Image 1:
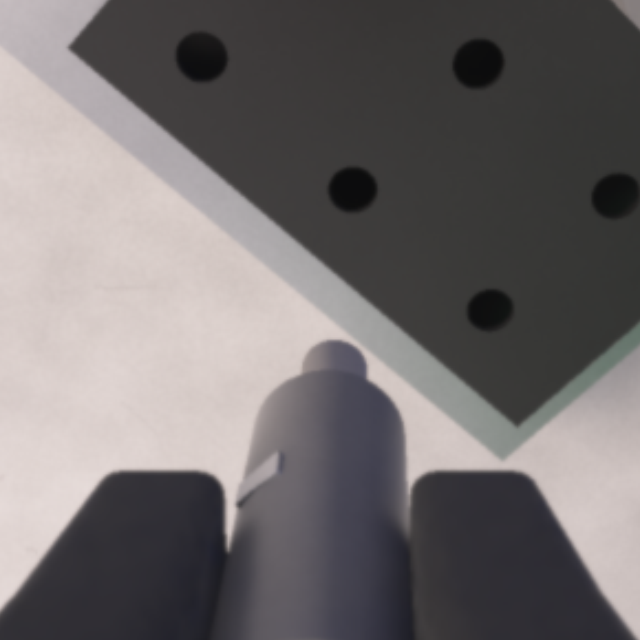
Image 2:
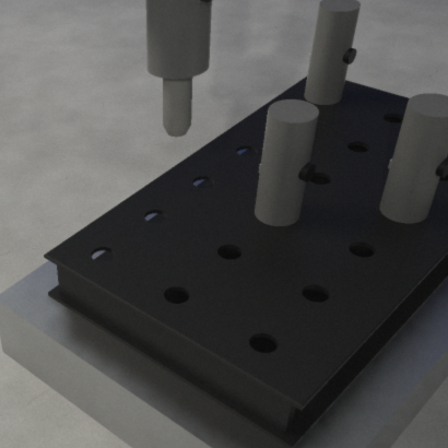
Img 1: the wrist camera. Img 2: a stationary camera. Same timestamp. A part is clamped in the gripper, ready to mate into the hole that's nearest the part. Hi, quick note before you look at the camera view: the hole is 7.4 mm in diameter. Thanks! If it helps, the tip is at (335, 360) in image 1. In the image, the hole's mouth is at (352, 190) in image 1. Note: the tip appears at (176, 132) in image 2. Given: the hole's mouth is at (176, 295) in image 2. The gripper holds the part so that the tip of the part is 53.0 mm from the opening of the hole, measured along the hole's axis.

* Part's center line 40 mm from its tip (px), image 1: (316, 597)
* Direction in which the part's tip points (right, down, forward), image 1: [0.02, -0.36, 0.93]
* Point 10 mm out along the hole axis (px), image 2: (178, 269)
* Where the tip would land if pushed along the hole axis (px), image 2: (170, 292)
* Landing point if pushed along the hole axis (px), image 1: (340, 182)
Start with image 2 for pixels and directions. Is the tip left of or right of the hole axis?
Left
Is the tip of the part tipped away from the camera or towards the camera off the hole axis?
Towards
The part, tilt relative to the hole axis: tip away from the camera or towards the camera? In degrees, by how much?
Towards, 3°
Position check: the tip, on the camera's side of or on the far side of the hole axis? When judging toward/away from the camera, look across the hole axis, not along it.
Far side
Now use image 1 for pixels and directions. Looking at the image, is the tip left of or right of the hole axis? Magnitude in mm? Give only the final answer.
Left, 1.8 mm
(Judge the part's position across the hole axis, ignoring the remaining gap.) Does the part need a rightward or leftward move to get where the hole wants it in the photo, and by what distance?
Rightward, 1.8 mm
